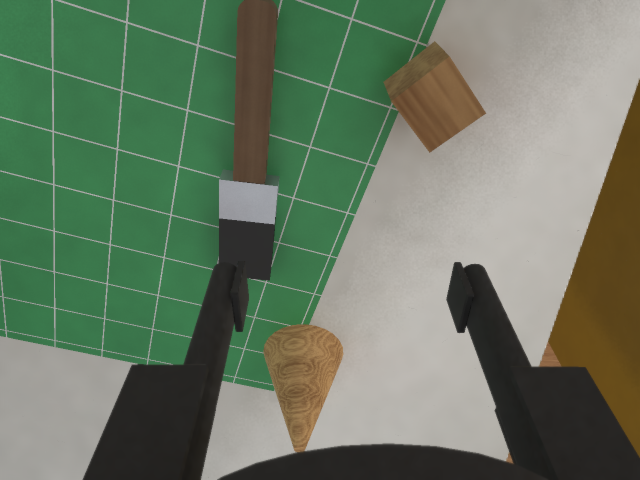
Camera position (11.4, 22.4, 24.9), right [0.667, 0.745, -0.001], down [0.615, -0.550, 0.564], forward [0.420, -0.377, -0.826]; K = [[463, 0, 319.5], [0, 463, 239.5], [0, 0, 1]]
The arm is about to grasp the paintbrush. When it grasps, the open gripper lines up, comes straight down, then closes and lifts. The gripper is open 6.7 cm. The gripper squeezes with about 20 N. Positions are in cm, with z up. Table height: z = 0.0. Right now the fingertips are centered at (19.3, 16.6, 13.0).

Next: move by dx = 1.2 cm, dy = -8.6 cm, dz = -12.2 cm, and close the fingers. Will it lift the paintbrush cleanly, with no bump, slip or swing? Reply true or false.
true

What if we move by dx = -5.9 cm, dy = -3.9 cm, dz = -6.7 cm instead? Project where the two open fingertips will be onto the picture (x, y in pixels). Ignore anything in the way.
(104, 146) and (260, 148)

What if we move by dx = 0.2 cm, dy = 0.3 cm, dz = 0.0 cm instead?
(259, 278) and (461, 279)

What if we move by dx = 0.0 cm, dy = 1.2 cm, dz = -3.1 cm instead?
(280, 210) and (458, 212)

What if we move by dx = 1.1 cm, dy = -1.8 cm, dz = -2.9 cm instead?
(245, 272) and (409, 273)
